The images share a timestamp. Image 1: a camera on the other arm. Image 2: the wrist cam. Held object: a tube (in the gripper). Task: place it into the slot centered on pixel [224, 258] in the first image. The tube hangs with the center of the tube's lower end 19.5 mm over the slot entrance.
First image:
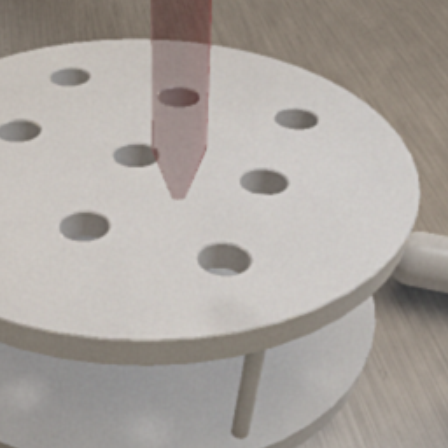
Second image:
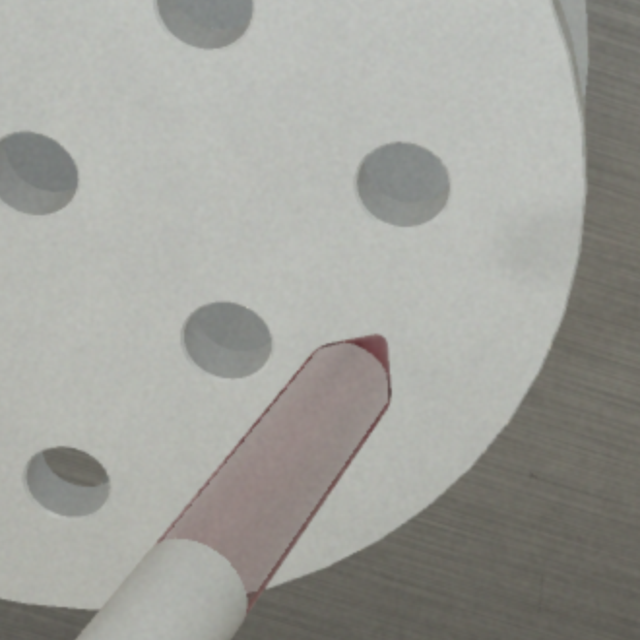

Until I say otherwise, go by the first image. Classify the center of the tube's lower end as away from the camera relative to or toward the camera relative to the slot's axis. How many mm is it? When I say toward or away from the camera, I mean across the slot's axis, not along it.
Toward, 6 mm

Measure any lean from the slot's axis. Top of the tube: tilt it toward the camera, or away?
Toward

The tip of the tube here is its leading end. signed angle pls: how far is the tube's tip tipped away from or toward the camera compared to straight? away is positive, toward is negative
-13°

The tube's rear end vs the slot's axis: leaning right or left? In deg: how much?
Left, 4°

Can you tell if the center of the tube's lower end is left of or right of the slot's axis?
Left

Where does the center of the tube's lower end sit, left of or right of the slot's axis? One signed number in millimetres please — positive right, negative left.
-12

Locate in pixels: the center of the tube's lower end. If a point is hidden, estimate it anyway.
(178, 197)

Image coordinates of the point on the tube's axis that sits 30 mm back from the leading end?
(180, 51)

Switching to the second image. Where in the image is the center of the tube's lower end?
(377, 344)

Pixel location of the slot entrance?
(403, 187)

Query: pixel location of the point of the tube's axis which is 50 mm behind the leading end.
(203, 575)

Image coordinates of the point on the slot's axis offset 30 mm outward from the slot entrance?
(374, 298)

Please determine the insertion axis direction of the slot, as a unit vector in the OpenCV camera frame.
[0.05, -0.36, 0.93]

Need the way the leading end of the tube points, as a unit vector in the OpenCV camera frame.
[0.28, -0.29, 0.91]

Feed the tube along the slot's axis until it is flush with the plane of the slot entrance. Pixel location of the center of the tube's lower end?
(395, 269)

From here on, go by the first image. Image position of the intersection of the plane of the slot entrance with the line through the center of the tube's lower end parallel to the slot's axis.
(173, 268)
